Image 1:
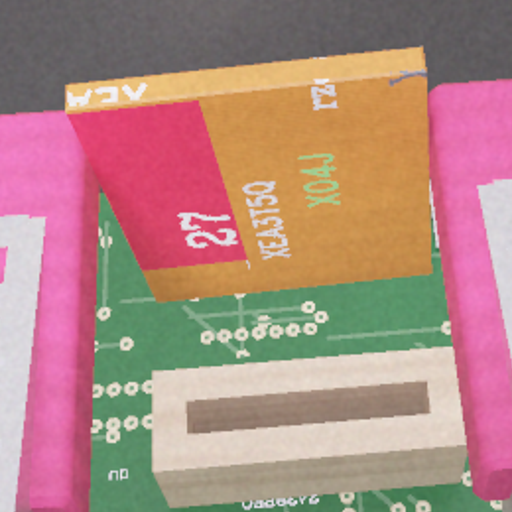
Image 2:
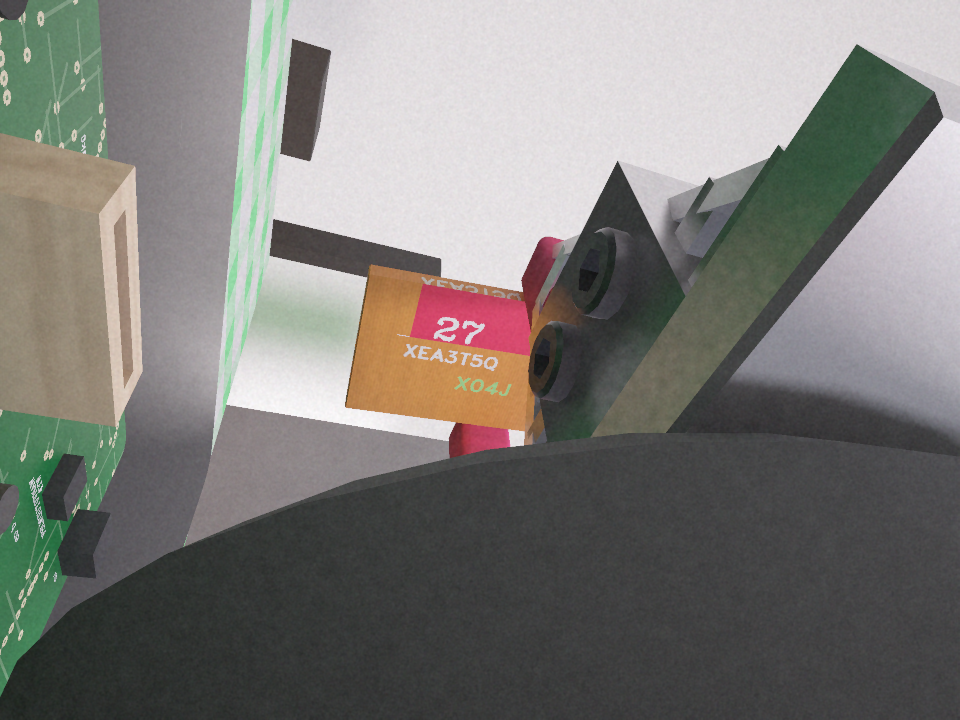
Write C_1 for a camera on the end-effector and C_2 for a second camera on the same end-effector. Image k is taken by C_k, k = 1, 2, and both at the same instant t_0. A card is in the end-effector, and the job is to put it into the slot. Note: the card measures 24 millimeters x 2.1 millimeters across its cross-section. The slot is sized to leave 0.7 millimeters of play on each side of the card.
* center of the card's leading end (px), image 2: (355, 341)
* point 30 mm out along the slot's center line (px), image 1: (294, 289)
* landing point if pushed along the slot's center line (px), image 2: (130, 297)
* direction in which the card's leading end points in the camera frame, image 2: [-0.97, -0.15, -0.21]

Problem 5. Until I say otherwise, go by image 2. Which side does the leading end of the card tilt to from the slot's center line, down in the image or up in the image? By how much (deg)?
2° down
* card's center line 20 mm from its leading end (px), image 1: (266, 165)
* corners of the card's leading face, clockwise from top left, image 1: (157, 281), (429, 252), (432, 274), (157, 303)
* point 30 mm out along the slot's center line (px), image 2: (369, 354)
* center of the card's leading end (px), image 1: (293, 278)
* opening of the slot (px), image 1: (308, 407)
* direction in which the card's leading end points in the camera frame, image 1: [0.07, 0.56, 0.83]

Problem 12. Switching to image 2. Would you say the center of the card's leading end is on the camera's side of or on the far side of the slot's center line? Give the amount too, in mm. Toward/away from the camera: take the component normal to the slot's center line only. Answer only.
1.4 mm to the far side
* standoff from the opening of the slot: 28.0 mm
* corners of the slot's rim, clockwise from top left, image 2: (125, 209), (133, 370), (124, 389), (113, 225)

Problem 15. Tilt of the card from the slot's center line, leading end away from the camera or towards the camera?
away

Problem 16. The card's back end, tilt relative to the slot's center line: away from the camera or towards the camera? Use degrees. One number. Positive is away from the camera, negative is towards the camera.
-2
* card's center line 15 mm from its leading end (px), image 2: (463, 358)
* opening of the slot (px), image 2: (124, 307)
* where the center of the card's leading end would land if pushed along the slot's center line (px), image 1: (306, 389)

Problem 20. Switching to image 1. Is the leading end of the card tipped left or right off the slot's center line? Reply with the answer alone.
right

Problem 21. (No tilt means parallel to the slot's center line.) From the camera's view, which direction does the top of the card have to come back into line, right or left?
Right
